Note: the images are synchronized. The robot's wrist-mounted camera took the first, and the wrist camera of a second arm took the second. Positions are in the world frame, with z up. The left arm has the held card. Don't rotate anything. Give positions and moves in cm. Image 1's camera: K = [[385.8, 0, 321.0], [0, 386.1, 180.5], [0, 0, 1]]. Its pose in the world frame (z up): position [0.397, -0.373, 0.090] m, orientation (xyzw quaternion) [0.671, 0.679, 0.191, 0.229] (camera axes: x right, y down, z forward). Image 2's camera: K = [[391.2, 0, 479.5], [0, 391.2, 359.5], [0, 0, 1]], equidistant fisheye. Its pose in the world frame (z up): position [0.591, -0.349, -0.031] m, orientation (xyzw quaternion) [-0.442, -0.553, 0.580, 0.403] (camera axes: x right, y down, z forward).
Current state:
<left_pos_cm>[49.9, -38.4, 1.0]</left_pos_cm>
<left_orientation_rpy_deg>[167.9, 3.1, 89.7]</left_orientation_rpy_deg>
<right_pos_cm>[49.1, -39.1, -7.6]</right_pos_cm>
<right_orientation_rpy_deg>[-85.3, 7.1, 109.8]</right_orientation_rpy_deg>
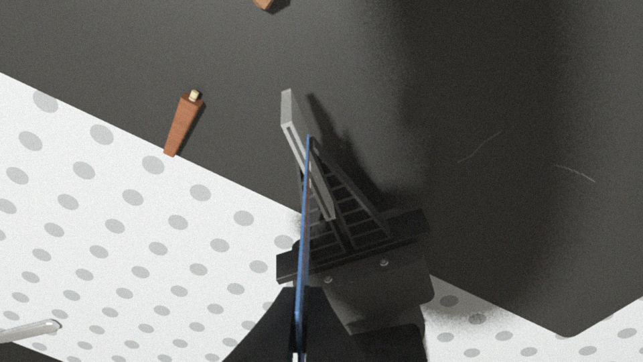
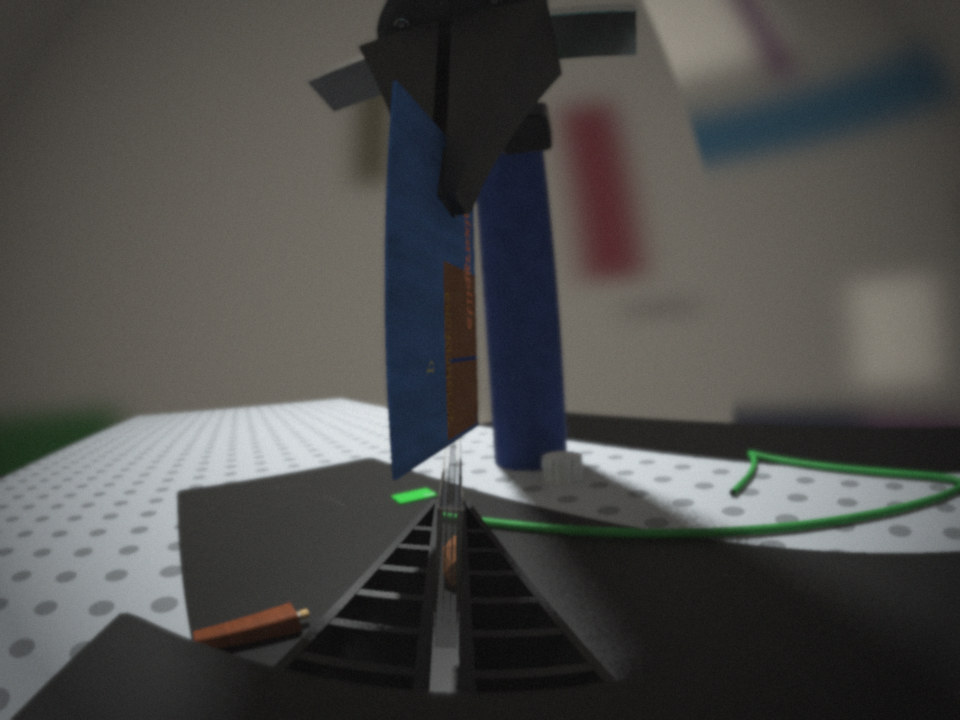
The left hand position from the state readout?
[49.9, -38.4, 1.0]

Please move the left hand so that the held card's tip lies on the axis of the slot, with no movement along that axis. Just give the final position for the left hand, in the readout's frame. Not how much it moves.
[49.7, -38.3, 1.0]
